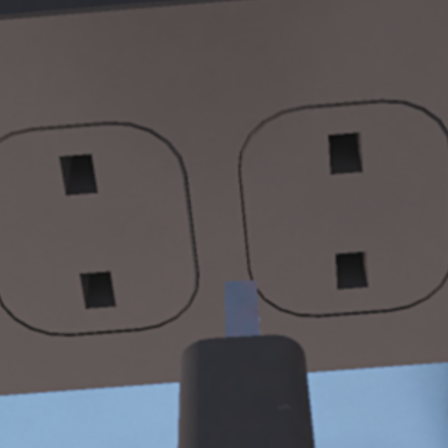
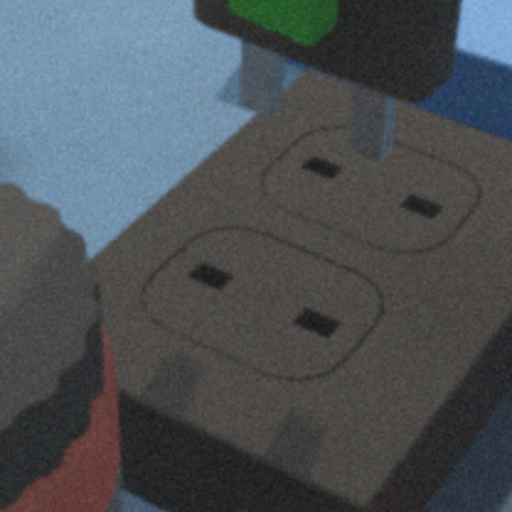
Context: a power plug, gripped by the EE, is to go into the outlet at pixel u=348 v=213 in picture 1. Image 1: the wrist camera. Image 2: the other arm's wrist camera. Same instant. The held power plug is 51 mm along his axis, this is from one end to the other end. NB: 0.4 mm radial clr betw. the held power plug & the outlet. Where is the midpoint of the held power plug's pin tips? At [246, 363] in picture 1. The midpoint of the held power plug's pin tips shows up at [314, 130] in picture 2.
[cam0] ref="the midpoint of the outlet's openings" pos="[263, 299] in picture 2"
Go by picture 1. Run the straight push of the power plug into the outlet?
Not yet. Move the power plug 16.5 mm to the right. Then guide it straight in.
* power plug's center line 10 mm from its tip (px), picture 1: [249, 427]
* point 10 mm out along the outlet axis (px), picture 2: [265, 256]
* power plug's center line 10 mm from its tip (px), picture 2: [317, 81]
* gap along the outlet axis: 26.5 mm
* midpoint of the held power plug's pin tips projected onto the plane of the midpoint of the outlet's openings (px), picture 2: [306, 247]
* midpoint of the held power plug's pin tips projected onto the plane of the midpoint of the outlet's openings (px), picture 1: [240, 227]
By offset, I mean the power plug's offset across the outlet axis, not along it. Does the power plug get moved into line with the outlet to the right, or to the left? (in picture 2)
left
